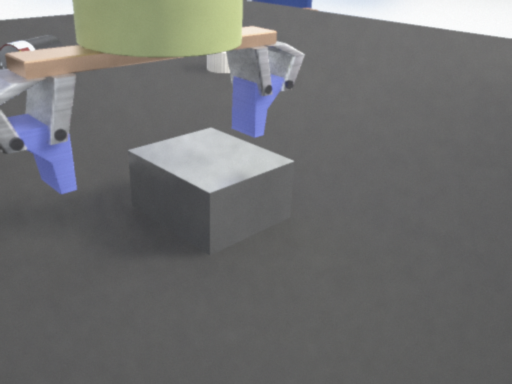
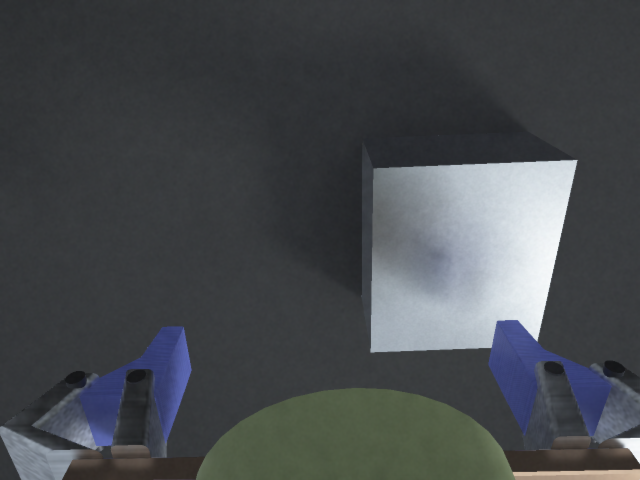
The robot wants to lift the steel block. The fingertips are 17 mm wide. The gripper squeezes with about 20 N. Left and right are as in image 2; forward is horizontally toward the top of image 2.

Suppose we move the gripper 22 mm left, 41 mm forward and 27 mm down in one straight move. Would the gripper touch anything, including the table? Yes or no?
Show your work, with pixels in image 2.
Path of the gripper's tip: (340, 346) to (267, 188)
Height above the table: 50 mm to 23 mm
After 34 mm, a finger hits the steel block at (465, 218).
Answer: Yes

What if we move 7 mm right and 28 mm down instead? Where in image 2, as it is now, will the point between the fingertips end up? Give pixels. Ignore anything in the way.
(356, 295)

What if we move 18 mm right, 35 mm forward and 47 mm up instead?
(456, 368)
